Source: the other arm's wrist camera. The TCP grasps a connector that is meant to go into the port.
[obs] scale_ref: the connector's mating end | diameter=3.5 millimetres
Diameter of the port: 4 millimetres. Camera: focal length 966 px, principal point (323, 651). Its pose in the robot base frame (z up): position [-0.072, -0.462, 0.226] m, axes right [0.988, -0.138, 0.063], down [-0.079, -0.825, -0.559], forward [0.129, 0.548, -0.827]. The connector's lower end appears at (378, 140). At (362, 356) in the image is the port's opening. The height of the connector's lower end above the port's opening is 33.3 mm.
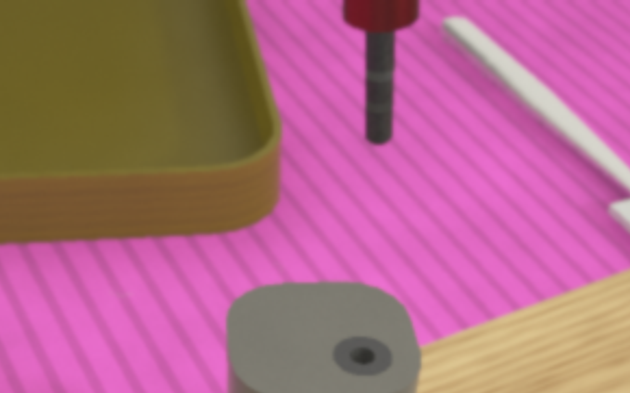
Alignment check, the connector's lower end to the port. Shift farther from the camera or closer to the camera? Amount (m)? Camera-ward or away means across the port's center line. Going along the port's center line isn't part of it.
Farther, 0.0002 m

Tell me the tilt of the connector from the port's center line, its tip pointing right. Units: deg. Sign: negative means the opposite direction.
+5

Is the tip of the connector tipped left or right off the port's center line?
Right

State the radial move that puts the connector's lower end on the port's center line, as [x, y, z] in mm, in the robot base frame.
[1.2, -0.1, 0.0]

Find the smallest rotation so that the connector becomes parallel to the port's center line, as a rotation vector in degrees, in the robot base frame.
[3, 5, 0]

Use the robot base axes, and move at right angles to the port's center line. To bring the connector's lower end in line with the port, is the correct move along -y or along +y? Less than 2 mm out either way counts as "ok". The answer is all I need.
ok

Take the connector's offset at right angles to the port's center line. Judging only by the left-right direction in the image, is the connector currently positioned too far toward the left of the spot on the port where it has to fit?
Yes

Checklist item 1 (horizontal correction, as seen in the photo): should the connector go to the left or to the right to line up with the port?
Right

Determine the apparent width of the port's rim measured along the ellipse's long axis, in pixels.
26 px

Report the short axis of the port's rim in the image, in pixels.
17 px

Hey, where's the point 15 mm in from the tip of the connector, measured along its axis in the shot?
(381, 6)

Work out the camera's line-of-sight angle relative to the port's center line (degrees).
51°

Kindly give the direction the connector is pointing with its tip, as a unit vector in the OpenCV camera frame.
[0.03, 0.59, 0.81]

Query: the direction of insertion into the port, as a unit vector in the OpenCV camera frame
[-0.06, 0.56, 0.83]

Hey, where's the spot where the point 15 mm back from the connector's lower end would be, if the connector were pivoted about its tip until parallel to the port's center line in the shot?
(393, 8)

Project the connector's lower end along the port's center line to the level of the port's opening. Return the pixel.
(354, 355)
